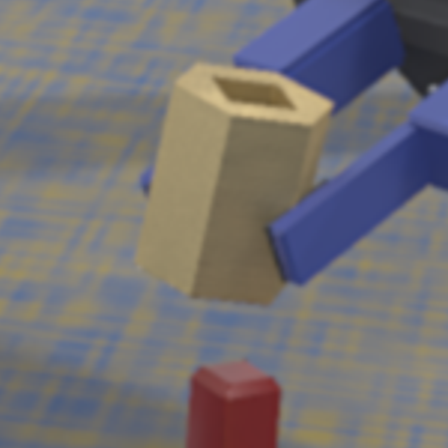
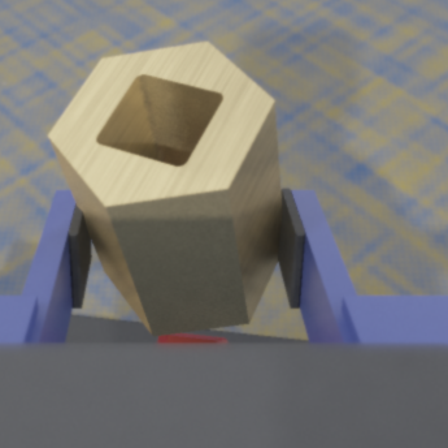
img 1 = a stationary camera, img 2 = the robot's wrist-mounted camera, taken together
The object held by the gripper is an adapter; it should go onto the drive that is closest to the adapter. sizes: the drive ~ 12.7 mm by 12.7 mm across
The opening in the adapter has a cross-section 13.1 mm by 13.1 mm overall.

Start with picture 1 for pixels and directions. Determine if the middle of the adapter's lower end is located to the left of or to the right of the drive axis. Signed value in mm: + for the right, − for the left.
-6
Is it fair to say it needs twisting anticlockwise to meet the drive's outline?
Yes
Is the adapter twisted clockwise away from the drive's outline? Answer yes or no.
Yes
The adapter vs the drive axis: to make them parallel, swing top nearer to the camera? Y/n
no
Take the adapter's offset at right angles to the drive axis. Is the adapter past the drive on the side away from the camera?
No
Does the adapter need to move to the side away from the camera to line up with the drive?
Yes
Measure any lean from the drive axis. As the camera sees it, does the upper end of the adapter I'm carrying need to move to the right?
No
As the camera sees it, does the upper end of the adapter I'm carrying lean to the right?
Yes
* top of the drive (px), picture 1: [237, 371]
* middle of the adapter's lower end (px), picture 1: [212, 272]
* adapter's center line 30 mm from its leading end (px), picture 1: [248, 117]
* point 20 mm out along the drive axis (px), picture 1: [245, 267]
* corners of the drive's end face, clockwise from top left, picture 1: [197, 365], [245, 357], [276, 377], [228, 385]
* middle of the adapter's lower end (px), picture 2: [194, 260]
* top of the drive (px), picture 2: [189, 358]
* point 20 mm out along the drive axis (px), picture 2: [186, 293]
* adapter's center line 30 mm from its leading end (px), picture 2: [165, 141]
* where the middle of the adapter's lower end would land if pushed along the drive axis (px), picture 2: [195, 326]
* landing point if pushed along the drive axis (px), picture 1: [204, 376]
